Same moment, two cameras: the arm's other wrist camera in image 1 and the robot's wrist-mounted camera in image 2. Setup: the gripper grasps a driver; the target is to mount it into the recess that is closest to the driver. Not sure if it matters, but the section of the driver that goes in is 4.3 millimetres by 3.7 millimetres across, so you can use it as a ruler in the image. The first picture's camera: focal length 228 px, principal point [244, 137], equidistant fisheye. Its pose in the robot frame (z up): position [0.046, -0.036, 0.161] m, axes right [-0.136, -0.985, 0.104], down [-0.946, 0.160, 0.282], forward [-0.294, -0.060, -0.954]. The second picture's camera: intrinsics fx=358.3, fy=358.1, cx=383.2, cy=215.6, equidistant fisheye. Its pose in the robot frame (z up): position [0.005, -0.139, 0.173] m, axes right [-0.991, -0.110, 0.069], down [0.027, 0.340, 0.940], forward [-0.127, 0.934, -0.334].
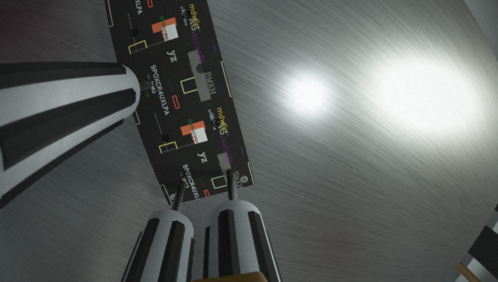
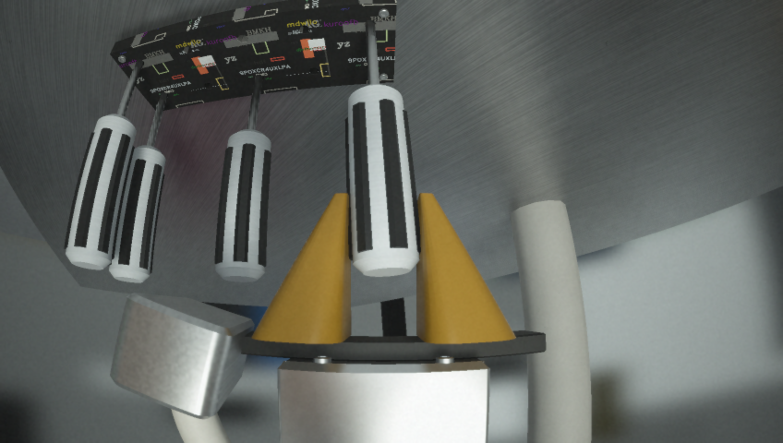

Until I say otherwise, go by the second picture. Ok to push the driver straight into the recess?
Yes. It's lined up and straight, so slide it straight in.
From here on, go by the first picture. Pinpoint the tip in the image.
[230, 172]
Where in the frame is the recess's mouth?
[229, 172]
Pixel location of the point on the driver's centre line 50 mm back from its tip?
[236, 228]
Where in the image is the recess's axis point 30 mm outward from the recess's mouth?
[233, 200]
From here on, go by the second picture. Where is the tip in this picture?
[370, 24]
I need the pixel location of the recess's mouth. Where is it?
[370, 24]
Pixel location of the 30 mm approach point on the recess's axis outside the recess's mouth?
[373, 71]
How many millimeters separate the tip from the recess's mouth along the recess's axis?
0 mm
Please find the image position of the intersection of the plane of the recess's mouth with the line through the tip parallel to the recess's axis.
[370, 24]
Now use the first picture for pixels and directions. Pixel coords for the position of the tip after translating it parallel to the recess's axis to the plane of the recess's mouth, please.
[230, 172]
